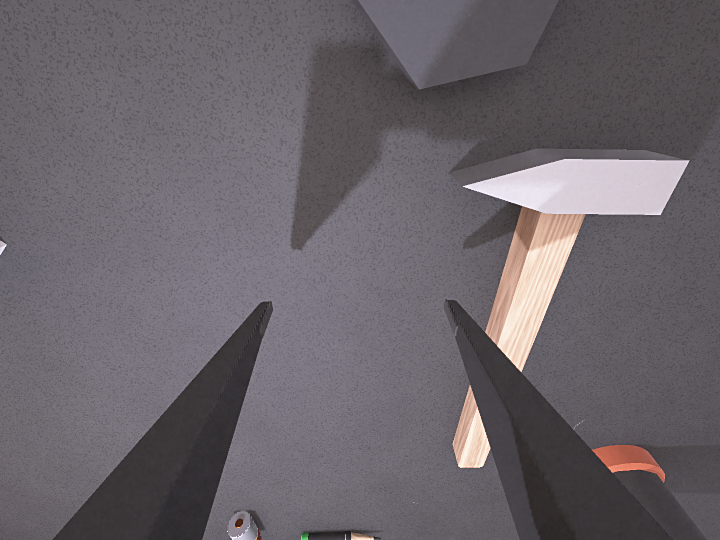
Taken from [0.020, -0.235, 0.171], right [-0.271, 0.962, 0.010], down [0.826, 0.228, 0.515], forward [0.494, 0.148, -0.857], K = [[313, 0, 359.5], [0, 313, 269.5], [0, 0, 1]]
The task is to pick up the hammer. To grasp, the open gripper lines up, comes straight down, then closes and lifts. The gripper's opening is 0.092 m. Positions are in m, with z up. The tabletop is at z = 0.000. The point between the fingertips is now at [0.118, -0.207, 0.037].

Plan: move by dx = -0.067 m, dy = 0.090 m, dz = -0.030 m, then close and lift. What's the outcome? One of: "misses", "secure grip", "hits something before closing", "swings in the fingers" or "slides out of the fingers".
secure grip

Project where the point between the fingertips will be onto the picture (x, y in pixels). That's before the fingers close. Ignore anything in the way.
[547, 212]

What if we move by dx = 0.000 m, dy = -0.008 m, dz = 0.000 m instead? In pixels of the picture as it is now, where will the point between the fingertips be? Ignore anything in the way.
[343, 301]

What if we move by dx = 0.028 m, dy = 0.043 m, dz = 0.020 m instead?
[421, 383]

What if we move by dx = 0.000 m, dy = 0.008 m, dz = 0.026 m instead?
[374, 341]

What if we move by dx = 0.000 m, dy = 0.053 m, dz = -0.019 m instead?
[442, 304]
